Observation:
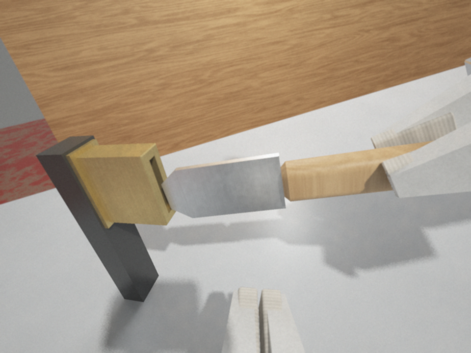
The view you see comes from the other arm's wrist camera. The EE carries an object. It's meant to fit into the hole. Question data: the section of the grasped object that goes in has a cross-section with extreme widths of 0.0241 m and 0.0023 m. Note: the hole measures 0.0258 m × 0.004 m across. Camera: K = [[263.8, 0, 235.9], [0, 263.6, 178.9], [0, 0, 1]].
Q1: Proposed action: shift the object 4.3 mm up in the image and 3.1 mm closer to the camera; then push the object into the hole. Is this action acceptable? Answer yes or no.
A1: No. Tilt the object's rear end 7.9° down in the image and 6.1° closer to the camera, pivoting on its tip. Then make that move, and guide it straight in.
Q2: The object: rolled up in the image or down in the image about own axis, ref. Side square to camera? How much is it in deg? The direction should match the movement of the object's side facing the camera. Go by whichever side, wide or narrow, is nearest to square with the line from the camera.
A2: down, 32.9°
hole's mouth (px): (161, 185)
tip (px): (166, 196)
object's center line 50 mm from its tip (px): (288, 181)
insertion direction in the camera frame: [-0.96, 0.00, 0.29]
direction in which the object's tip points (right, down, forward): [-0.98, 0.13, 0.18]
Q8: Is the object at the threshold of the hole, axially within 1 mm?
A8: yes
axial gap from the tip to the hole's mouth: 0.5 mm
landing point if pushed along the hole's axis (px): (165, 196)
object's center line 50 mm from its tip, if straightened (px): (288, 199)
